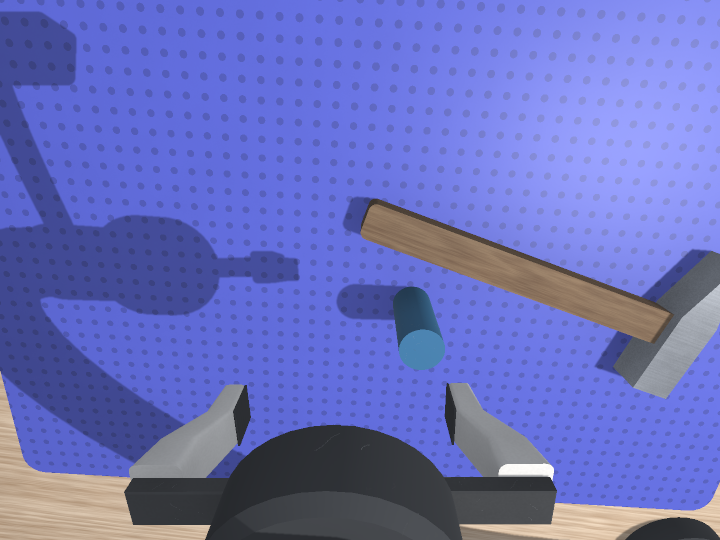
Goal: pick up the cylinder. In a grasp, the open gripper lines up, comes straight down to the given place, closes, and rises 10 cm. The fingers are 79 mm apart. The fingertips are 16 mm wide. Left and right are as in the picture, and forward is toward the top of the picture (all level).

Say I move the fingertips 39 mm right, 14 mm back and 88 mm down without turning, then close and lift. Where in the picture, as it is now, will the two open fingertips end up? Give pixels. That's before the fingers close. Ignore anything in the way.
[353, 329] and [484, 328]

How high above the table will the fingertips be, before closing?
50 mm

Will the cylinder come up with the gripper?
Yes
